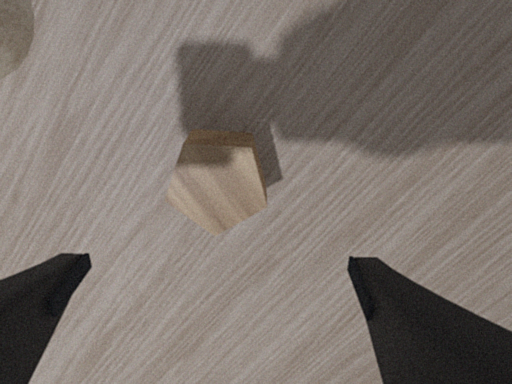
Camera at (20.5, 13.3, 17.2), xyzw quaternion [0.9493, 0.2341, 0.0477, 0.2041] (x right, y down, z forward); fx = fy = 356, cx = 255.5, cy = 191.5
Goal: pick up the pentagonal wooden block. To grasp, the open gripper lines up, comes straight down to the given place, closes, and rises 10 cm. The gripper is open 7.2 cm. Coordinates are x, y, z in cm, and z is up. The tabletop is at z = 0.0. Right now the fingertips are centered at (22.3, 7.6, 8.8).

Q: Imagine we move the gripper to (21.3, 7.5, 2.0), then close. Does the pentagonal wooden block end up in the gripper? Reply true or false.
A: true

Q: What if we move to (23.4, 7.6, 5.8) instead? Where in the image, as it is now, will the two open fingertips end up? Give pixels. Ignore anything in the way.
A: (157, 222) and (354, 225)

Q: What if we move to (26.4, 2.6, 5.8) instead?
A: (180, 340) and (347, 342)

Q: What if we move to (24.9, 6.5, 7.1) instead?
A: (177, 281) and (382, 284)
